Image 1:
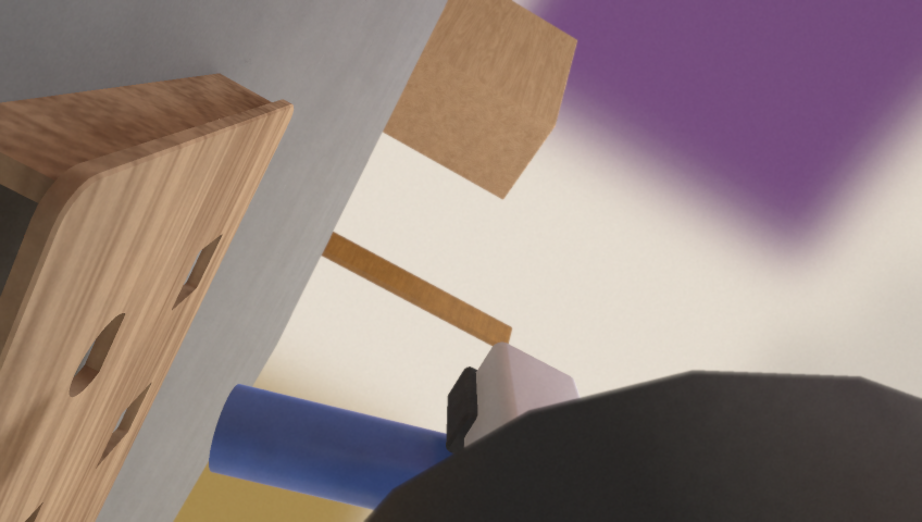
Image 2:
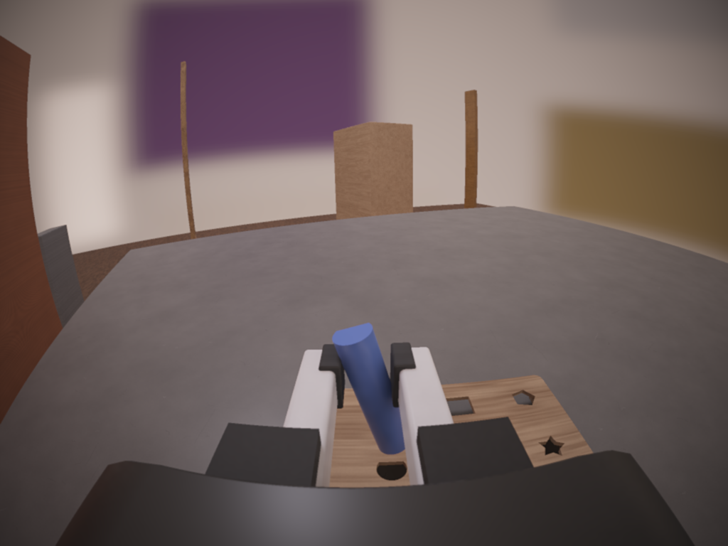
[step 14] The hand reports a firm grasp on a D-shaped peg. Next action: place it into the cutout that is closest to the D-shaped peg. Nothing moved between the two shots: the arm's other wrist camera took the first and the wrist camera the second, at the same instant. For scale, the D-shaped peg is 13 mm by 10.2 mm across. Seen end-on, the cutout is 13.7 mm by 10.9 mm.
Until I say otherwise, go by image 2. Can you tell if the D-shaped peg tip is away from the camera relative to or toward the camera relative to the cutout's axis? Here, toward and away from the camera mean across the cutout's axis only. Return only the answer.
Toward
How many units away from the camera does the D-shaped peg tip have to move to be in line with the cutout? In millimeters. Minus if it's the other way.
2
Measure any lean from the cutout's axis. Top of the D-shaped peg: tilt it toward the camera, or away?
Away
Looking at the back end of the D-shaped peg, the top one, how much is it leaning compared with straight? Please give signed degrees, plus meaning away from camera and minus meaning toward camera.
-3°
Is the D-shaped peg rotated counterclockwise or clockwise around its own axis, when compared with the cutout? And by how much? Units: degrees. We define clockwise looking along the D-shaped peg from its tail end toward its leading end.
0°
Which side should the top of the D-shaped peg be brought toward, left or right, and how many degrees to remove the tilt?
Right, 15°
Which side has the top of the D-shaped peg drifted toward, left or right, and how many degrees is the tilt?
Left, 15°
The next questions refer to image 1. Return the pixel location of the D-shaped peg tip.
(226, 427)
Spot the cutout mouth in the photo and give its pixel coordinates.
(99, 354)
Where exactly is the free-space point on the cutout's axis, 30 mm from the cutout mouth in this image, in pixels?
(284, 444)
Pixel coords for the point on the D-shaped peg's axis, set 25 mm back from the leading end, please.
(392, 466)
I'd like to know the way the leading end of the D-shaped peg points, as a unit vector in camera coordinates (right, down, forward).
[-0.97, -0.24, -0.04]
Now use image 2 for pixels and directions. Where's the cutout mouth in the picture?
(391, 468)
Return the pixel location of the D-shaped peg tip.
(393, 441)
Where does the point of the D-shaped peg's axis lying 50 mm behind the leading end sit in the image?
(355, 341)
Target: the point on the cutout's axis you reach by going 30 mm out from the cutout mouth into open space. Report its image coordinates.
(394, 422)
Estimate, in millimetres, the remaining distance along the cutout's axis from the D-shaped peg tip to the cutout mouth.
21 mm
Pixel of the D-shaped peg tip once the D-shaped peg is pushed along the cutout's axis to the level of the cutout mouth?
(392, 472)
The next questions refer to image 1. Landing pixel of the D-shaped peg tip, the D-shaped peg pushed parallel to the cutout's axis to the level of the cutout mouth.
(90, 361)
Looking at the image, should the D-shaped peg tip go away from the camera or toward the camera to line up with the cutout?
Away
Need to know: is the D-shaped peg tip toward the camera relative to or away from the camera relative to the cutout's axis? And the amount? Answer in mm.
Toward, 2 mm
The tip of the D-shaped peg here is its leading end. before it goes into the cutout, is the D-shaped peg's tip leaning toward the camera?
no
